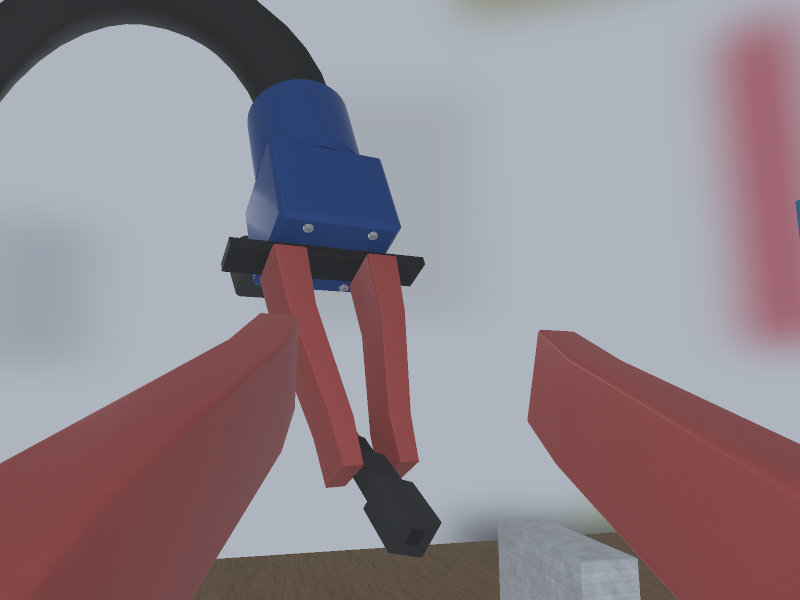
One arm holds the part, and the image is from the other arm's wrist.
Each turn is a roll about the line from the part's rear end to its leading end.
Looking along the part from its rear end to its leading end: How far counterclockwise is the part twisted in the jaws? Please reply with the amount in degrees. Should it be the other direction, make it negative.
18
